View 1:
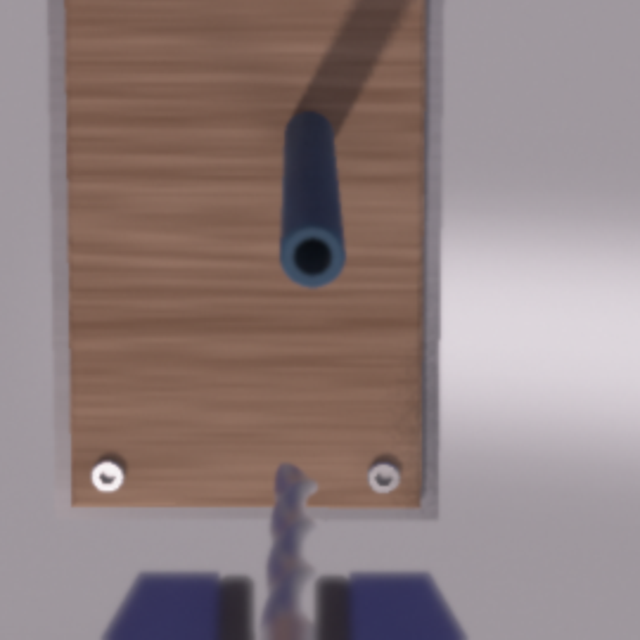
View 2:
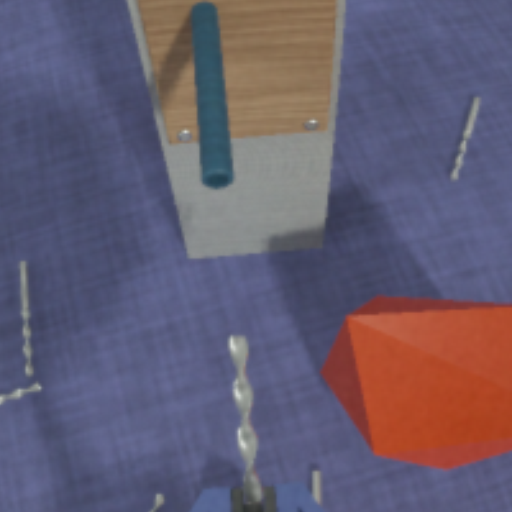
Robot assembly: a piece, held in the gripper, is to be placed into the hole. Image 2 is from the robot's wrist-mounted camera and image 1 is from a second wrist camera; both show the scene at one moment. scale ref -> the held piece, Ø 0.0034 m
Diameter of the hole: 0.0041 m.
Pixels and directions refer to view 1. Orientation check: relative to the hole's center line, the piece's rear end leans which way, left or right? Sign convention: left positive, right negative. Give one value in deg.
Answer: 1

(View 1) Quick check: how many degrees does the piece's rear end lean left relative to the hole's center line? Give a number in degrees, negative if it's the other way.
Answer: 1

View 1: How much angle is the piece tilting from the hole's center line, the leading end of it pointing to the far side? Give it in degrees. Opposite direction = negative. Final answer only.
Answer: 7

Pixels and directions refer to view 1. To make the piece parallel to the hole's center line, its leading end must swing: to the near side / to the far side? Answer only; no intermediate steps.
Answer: Near side

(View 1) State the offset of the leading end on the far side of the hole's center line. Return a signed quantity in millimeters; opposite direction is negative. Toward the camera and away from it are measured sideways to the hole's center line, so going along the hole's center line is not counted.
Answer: 5.7

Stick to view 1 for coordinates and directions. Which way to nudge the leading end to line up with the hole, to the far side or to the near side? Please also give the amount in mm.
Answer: 5.7 mm to the near side

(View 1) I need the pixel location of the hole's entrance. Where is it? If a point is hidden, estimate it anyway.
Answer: [312, 256]

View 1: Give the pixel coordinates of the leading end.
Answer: [296, 478]

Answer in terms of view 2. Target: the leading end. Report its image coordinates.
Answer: [237, 337]

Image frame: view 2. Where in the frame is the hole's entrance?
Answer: [217, 180]

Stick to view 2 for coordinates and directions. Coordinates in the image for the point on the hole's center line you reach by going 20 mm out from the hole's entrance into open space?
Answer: [224, 264]

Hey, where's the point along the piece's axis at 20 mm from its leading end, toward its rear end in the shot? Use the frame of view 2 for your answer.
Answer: [248, 449]

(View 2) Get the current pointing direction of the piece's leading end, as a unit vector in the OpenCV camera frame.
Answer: [-0.08, -0.97, 0.23]

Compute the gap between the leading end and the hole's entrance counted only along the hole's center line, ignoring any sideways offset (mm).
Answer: 38.1

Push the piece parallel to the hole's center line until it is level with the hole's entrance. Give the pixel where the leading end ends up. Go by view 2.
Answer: [223, 163]

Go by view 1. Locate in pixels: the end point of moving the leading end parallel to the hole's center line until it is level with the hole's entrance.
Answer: [296, 310]
